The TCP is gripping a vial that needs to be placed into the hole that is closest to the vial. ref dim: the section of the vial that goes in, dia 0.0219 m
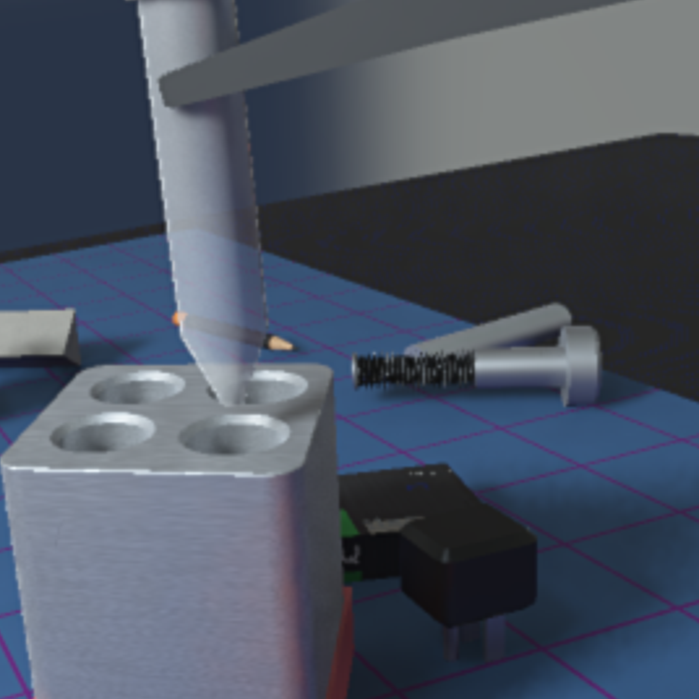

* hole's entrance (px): [233, 434]
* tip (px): [232, 403]
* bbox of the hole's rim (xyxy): [186, 416, 282, 452]
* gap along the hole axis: 8.6 mm
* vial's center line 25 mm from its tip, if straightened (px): [225, 309]
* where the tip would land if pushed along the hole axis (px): [235, 434]
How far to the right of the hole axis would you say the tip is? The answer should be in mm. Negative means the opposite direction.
+0.4
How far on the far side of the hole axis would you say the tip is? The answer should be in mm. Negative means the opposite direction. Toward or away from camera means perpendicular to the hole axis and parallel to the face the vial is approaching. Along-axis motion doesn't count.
-0.3
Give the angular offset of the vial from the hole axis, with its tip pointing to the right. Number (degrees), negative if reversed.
+2.1
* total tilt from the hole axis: 2.3°
